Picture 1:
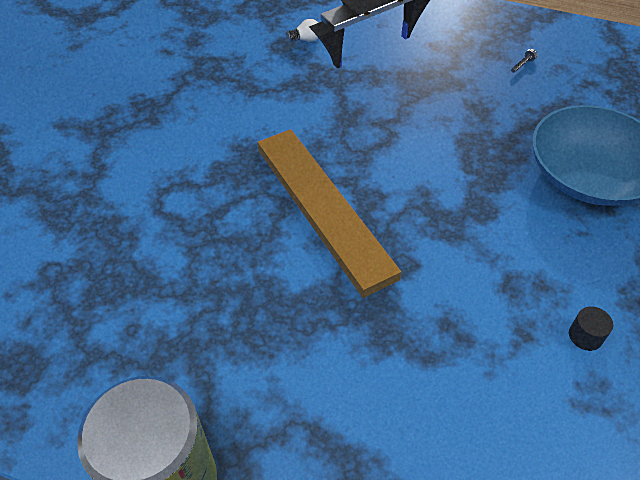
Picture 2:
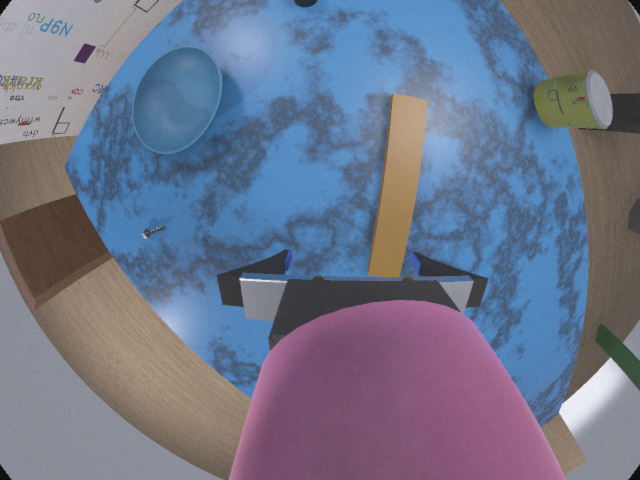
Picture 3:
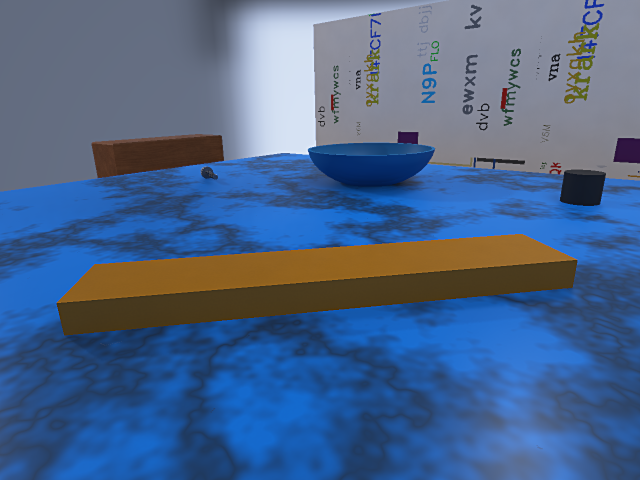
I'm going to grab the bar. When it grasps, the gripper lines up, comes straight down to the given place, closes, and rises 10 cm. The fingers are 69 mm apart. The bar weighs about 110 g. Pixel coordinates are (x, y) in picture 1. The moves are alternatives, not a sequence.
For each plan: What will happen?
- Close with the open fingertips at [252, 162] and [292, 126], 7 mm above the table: It slips out as the fingers close.
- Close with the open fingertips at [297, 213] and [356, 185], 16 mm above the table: The fingers miss it, and close on air.
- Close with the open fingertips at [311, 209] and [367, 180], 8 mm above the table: A finger hits the bar on the way in.
